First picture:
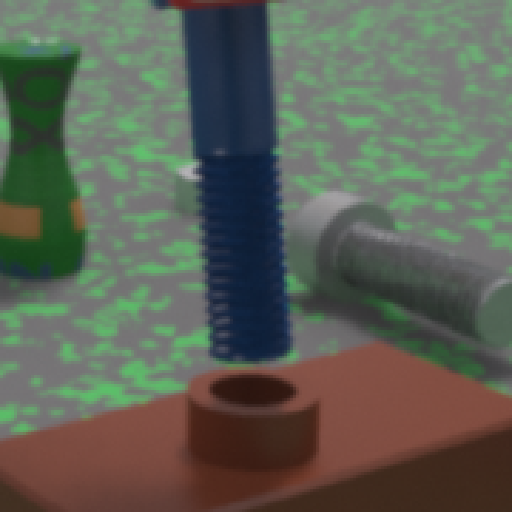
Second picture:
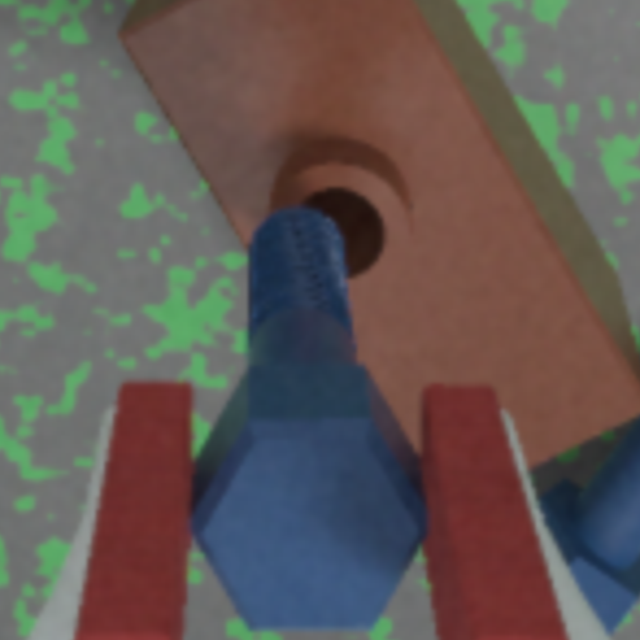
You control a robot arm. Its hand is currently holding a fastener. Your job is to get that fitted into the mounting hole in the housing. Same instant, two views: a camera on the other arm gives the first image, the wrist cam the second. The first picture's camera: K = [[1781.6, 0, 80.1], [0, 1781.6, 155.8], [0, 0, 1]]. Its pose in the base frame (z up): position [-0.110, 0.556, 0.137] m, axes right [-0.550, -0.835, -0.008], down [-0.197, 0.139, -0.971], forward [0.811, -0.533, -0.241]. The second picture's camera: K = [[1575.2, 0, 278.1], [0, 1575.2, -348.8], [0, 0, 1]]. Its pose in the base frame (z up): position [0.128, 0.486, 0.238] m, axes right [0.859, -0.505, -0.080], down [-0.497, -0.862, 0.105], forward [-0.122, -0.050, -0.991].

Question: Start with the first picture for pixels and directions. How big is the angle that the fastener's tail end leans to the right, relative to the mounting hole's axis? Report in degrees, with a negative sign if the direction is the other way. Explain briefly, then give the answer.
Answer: Leading end at (251, 353)
30 mm back along its center line: (234, 136)
If it were straight, that would be at (254, 139)
The difference has a component of 20.4 px to the left
At about 7.55 px/mm, that's 20.4 / 7.55 = 2.7 mm
Its tail end leans asin(2.7 / 30) = 5° that way, so its leading end points to the right
Final answer: -5
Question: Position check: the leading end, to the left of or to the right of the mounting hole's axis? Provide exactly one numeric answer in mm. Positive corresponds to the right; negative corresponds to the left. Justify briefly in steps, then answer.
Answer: Leading end at (251, 353), mounting hole at (253, 390)
Gap along the axis ≈ 7.3 mm
Pushed straight in, it lands at (250, 403)
Its miss has a component of 2.4 px to the left
Scale that way ≈ 7.25 px/mm
Offset = 2.4 / 7.25 = 0.3 mm
Final answer: -0.3
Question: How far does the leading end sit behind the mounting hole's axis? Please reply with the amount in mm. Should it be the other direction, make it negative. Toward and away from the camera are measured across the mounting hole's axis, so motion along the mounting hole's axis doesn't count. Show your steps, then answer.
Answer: The first picture: leading end at (251, 353), mounting hole at (253, 390)
The second picture: leading end at (295, 251), mounting hole at (337, 233)
Let g be the gap along the axis, d the offset away from the first picture's camera, and s the offset to the right in the first picture
s ≈ -0.3 mm
In the first picture it looks 5.0 mm out along the axis: 0.93 g + 0.36 d = 5.0
In the second picture it looks -4.9 mm across the axis (right is positive): 1.0 d - 0.07 s = -4.9
Solving: g = 7.3 mm, d = -4.9 mm
Final answer: -4.9
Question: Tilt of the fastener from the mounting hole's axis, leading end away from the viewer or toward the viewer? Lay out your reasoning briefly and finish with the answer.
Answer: If it were straight, the fastener would be seen about 70° from end-on
It's seen about 74° from end-on
Its tail end leans 74 - 70 = 4° away from the viewer, so its leading end points toward the viewer
Final answer: toward
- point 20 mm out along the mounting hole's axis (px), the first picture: (255, 253)
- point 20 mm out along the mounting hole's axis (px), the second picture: (329, 315)
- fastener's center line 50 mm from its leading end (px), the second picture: (307, 473)
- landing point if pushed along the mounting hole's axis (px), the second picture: (299, 224)
